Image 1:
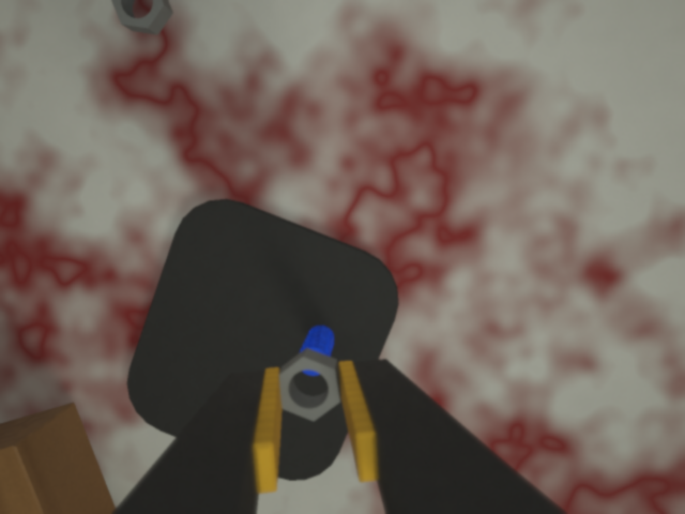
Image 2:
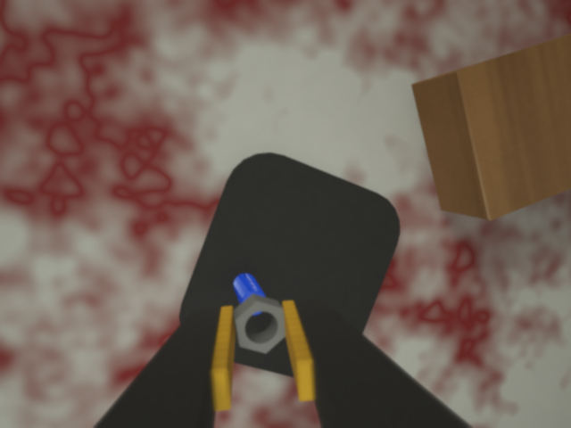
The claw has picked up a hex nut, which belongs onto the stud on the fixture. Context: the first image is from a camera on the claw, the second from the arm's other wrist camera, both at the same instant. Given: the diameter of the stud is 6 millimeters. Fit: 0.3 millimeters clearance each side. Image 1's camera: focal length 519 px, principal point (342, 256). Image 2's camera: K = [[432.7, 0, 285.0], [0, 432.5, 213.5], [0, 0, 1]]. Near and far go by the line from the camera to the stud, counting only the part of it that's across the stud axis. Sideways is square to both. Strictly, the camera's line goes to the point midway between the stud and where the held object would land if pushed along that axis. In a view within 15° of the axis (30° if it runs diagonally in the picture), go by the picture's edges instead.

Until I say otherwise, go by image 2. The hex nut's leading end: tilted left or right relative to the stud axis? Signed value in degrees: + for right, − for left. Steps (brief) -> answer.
Leading end at (256, 318)
10 mm back along its center line: (266, 337)
If it were straight, that would be at (266, 337)
The difference has a component of 0.0 px left
At about 5.49 px/mm, that's 0.0 / 5.49 = 0.0 mm
Its back end leans asin(0.0 / 10) = 0° that way
Answer: 0

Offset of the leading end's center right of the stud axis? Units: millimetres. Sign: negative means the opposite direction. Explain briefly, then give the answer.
Leading end at (256, 318), stud at (254, 303)
Gap along the axis ≈ 8.7 mm
Pushed straight on, it lands at (250, 304)
Its miss has a component of 4.4 px left
Scale that way ≈ 4.47 px/mm
Offset = 4.4 / 4.47 = 1.0 mm
Answer: -1.0
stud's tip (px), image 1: (312, 361)
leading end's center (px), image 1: (312, 377)
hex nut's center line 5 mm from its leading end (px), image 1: (308, 389)
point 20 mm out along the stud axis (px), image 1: (296, 405)
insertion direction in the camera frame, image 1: [0.07, -0.14, 0.99]
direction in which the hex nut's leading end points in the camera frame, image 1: [0.07, -0.14, 0.99]
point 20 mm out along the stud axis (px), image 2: (273, 339)
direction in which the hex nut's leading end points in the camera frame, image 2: [-0.24, -0.13, 0.96]
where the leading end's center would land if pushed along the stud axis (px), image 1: (318, 360)

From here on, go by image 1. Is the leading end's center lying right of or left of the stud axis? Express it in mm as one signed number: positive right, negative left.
0.9

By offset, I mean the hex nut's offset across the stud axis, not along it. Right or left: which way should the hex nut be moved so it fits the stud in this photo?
left
